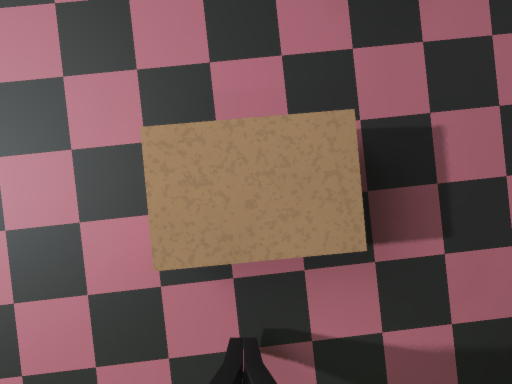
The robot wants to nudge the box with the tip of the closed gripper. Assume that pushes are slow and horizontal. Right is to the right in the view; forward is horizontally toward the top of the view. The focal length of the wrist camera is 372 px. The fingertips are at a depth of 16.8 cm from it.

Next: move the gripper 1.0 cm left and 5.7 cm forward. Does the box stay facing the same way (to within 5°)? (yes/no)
no

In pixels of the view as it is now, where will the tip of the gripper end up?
(221, 222)

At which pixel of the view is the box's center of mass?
(253, 189)

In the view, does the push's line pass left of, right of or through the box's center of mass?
Left of it
